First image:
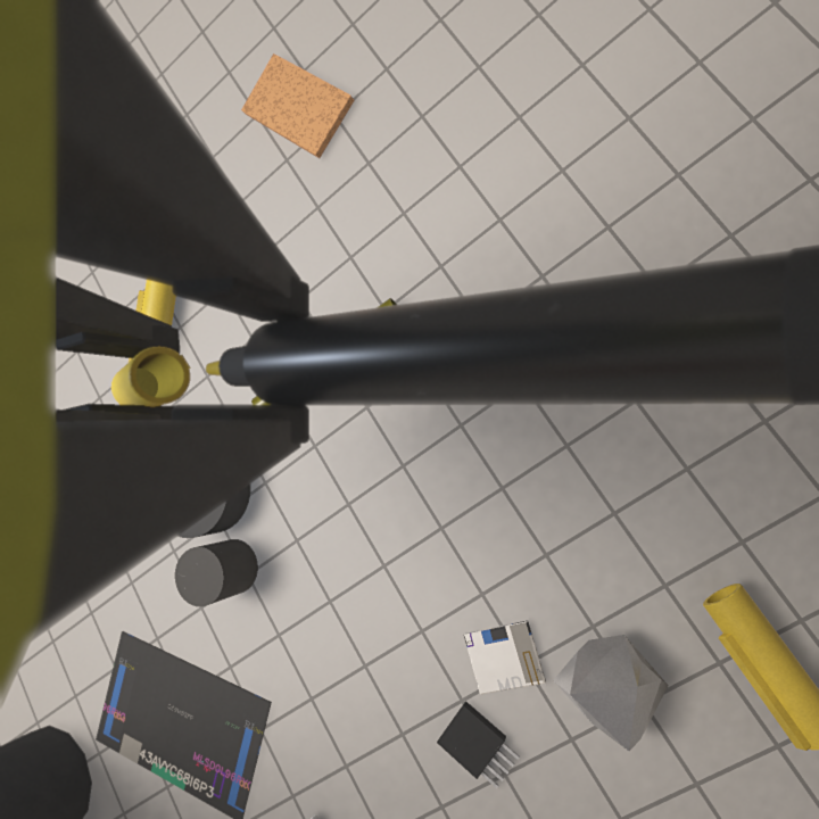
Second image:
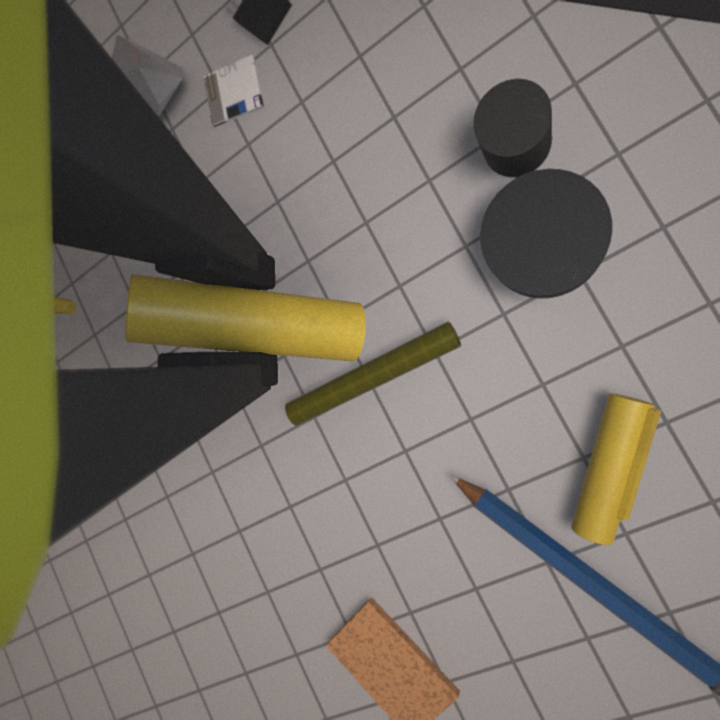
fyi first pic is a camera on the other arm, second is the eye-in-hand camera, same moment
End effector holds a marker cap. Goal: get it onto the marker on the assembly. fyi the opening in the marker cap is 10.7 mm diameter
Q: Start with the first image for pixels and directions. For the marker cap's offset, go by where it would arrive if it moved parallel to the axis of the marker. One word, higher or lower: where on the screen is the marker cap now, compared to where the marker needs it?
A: lower
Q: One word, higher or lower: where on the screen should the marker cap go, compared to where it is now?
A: higher
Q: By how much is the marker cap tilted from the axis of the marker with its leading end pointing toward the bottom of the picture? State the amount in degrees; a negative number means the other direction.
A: -3.9
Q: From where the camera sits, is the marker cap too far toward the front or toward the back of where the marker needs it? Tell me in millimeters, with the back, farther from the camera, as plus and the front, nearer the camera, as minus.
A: -4.5 mm
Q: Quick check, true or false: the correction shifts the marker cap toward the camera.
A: False
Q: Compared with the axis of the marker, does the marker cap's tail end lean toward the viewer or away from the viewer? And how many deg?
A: 21.1° away
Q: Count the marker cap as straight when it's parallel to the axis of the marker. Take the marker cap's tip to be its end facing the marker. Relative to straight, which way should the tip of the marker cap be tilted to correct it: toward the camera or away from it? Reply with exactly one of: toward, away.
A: away
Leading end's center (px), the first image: (160, 375)
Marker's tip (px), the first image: (211, 368)
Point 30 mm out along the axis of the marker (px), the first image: (143, 373)
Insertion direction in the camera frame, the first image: [0.79, 0.00, -0.62]
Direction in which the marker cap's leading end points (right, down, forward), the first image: [0.51, -0.03, -0.86]
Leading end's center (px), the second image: (129, 308)
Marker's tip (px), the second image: (72, 307)
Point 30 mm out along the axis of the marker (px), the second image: (211, 324)
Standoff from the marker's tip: 14.2 mm
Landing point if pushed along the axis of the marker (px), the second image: (61, 299)
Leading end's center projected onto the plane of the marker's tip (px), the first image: (194, 373)
